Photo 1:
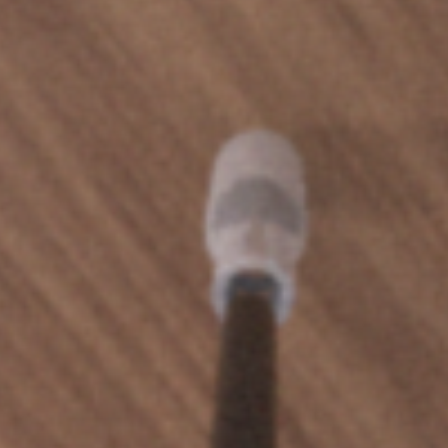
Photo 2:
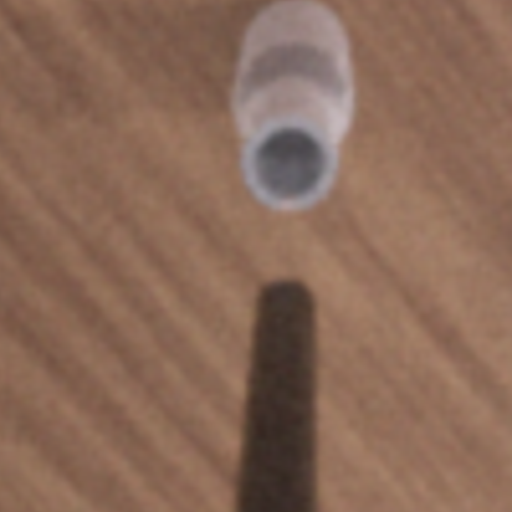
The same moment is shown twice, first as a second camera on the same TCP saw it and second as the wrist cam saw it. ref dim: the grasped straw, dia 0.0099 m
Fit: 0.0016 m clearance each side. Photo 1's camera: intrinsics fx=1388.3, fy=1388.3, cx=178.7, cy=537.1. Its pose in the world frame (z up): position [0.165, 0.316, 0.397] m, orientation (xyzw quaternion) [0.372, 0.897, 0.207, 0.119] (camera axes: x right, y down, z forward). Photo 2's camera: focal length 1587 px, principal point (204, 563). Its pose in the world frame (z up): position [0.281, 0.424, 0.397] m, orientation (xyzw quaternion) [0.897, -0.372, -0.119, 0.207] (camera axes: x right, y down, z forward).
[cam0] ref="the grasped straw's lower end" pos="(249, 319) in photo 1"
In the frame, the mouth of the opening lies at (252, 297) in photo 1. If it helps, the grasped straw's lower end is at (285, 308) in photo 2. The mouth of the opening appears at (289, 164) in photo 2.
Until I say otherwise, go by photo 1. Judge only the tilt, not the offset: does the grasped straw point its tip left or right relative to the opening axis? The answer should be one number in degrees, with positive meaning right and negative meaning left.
0

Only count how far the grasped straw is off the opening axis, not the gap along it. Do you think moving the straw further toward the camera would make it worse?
Yes

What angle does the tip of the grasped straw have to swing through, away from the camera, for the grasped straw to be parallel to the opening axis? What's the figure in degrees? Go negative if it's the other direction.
0
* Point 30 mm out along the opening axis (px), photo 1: (250, 345)
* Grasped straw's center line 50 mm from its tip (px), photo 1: (244, 430)
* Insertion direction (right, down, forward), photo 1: [0.06, -0.46, 0.89]
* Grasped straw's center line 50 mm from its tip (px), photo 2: (279, 433)
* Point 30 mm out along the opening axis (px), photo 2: (287, 208)
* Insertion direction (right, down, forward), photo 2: [0.06, -0.46, 0.89]

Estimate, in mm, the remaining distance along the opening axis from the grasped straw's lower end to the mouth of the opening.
Can't tell exactly from this far: roughly 38 to 69 mm. A closer look would settle it.
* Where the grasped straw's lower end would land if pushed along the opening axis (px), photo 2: (289, 225)
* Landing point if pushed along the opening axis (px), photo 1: (253, 246)

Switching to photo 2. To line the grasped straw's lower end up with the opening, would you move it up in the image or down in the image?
Up
